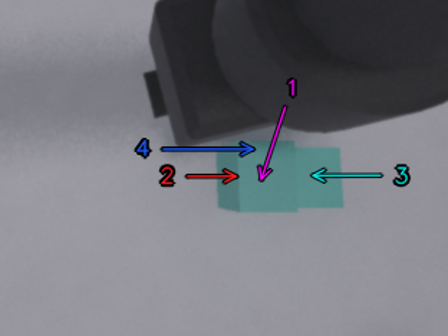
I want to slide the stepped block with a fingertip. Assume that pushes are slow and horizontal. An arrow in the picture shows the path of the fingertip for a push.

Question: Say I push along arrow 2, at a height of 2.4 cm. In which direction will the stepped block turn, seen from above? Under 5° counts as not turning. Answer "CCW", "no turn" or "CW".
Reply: no turn
